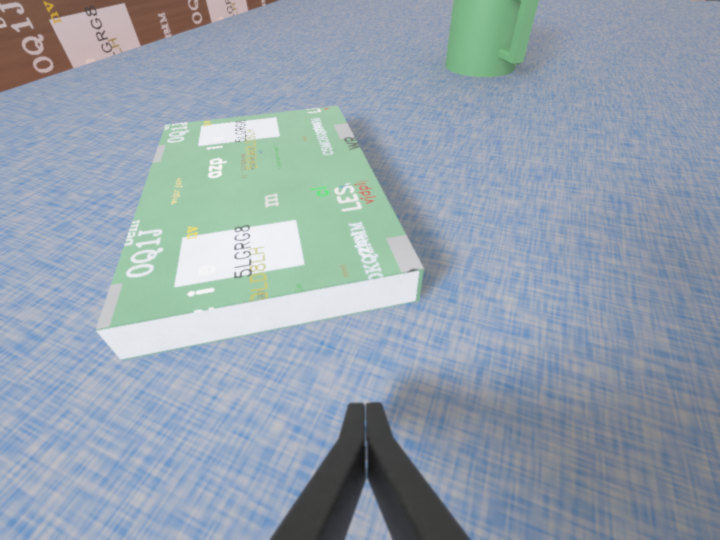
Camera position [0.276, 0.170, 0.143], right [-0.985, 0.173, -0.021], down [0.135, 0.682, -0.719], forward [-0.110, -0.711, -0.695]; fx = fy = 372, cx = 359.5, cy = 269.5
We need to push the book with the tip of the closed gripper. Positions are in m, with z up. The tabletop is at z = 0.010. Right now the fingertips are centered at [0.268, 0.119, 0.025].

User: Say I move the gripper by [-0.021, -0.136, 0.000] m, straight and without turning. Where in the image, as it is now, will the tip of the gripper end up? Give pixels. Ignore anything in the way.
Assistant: [358, 191]

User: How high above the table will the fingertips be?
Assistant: 0.015 m

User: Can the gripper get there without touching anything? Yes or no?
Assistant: No

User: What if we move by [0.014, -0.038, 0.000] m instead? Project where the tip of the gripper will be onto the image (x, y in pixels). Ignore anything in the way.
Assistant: [313, 333]

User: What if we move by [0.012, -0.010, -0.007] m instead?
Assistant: [327, 410]
